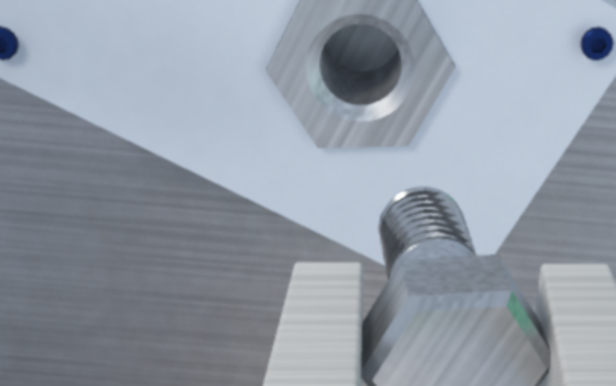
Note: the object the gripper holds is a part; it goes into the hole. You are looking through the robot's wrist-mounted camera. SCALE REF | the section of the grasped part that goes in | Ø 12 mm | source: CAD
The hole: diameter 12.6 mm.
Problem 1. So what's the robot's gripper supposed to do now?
Tilt the part's back end 5° to the left, pivoting on its tip. Move the part 9 mm to the left and 14 mm nearer to the camera. Then push it straight in.
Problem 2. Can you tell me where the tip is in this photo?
(421, 224)
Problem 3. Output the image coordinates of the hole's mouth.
(360, 69)
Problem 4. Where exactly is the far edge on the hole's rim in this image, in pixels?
(361, 109)
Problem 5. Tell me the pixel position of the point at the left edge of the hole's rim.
(318, 69)
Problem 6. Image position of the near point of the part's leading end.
(421, 185)
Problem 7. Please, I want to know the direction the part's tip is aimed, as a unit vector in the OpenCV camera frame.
[-0.09, -0.53, 0.84]
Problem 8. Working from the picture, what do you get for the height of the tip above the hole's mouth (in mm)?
25
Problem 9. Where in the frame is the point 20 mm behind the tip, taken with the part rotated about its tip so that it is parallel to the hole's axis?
(425, 296)
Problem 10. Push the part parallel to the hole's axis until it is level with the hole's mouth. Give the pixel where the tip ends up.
(416, 154)
